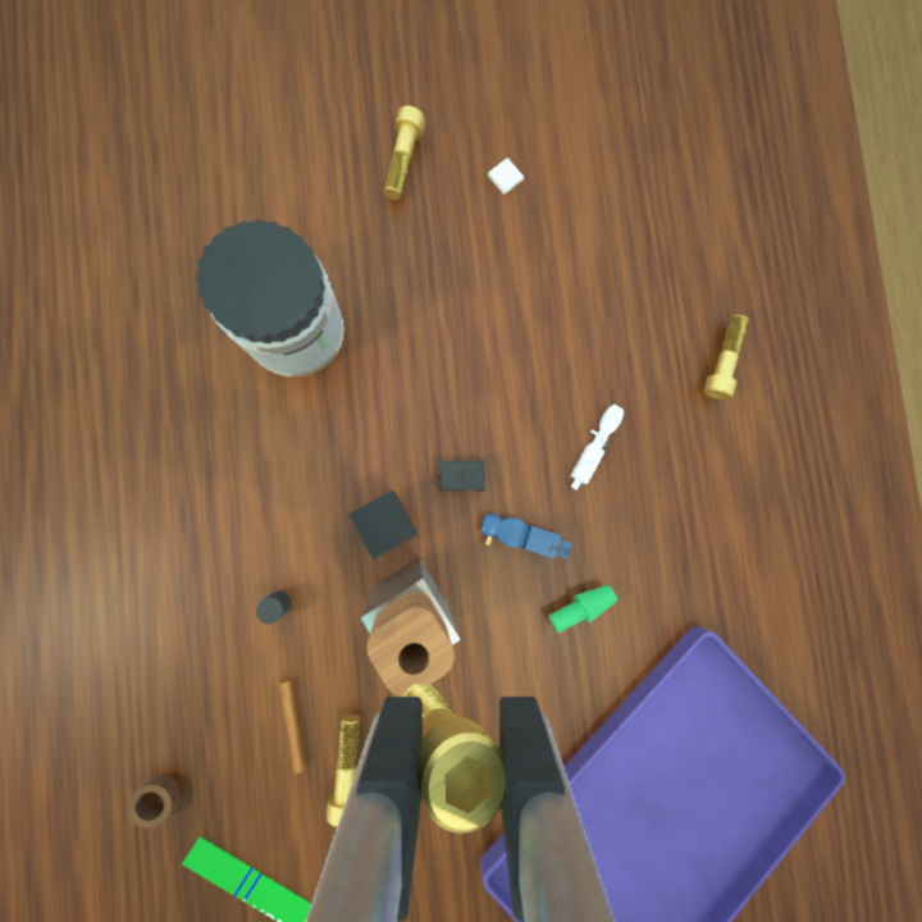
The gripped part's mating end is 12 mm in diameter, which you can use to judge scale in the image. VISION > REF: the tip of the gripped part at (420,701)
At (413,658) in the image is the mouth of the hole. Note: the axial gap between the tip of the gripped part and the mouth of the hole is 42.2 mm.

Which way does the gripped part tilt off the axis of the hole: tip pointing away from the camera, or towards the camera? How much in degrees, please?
6 degrees away
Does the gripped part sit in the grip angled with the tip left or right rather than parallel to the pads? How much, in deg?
14 degrees left
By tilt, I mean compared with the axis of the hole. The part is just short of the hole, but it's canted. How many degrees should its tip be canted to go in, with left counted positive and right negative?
-9°
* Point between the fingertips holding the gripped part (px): (460,746)
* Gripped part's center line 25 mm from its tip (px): (436,729)
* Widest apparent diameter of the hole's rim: 32 px
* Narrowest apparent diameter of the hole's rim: 31 px
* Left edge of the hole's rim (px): (398,660)
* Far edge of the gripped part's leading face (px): (421,721)
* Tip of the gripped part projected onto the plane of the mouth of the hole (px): (418,658)
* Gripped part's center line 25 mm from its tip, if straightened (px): (422,740)
